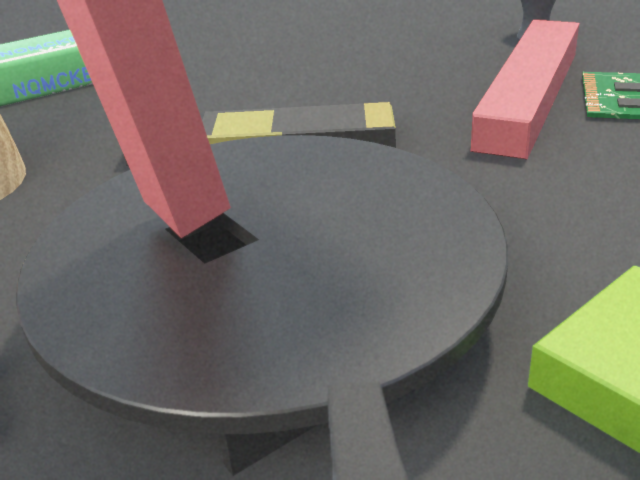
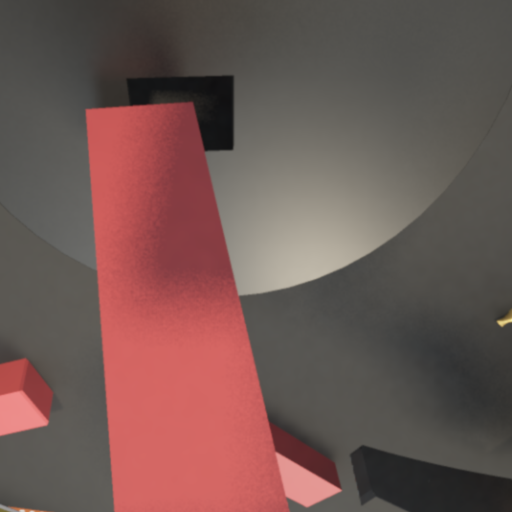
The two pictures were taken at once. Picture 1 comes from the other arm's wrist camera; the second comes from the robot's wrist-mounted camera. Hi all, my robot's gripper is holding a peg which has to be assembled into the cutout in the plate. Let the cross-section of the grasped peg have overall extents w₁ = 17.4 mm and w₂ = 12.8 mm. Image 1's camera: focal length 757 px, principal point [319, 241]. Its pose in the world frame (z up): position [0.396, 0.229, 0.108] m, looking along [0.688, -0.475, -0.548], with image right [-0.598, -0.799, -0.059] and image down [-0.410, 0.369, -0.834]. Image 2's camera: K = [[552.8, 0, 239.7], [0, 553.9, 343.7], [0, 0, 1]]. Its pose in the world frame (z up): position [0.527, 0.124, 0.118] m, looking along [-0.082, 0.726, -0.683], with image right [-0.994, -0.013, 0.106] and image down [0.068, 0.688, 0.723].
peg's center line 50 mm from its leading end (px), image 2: [181, 388]
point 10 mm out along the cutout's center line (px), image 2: [185, 142]
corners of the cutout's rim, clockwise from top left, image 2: [126, 78], [234, 75], [233, 150], [136, 154]
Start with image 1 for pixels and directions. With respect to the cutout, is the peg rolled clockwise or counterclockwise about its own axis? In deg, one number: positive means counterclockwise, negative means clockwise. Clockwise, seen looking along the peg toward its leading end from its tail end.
-1
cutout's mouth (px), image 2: [183, 116]
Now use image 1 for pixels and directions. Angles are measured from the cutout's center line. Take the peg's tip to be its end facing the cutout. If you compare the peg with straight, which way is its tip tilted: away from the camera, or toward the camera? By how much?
Away from the camera, 9 degrees
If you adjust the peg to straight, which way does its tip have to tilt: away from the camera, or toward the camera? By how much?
Toward the camera, 9 degrees
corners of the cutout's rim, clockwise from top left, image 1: [164, 228], [216, 207], [259, 239], [204, 263]
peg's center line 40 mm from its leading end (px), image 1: [126, 48]
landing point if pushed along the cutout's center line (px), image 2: [143, 124]
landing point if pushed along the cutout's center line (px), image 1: [190, 223]
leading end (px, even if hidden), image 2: [143, 136]
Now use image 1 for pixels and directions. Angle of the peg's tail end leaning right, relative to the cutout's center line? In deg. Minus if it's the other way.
-8
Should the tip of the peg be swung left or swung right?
It should be swung left.
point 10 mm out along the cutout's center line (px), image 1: [204, 194]
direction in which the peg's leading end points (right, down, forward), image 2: [-0.19, -0.84, 0.52]
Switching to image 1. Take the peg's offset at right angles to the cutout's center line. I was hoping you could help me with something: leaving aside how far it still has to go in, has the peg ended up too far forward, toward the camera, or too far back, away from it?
back
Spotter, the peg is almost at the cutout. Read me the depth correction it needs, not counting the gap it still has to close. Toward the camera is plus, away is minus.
+6.0 mm
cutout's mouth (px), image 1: [211, 234]
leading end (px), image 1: [187, 206]
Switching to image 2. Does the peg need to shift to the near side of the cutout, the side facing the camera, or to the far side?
near
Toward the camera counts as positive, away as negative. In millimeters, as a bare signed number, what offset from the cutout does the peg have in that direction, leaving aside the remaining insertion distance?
-1.7
